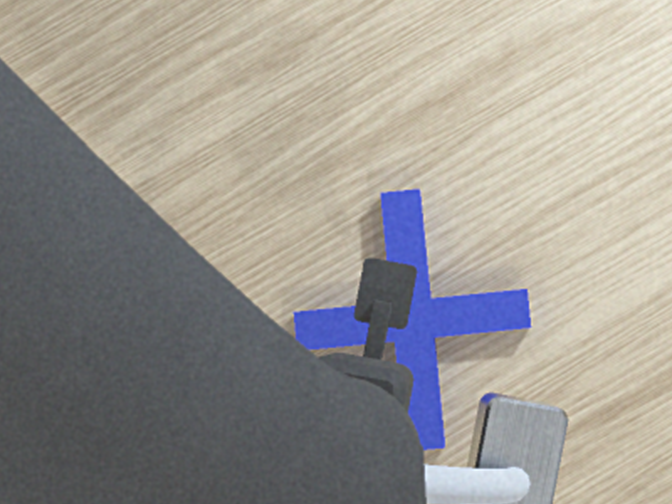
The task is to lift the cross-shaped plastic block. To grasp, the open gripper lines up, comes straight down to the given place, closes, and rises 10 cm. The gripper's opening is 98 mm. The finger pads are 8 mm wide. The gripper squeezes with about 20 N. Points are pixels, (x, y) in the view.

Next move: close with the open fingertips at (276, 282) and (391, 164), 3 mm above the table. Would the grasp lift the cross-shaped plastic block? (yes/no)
no
